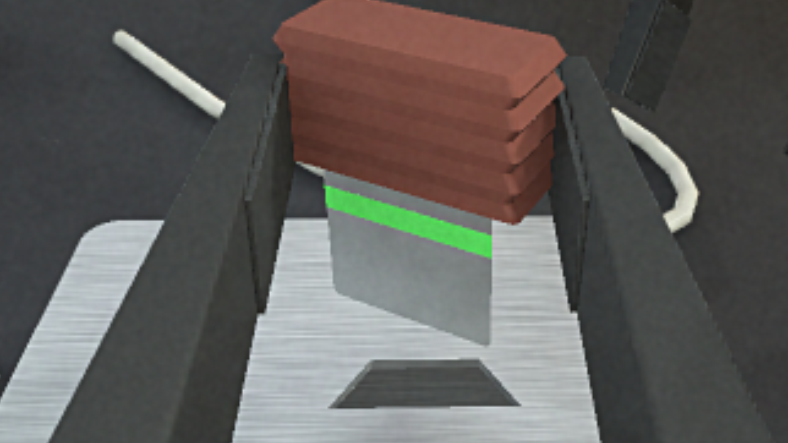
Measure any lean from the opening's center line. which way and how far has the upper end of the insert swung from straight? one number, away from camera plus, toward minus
+2°
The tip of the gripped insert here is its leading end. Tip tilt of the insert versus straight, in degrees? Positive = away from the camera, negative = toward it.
-2°
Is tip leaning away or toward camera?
toward
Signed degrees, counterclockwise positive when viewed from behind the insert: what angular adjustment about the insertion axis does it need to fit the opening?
+30
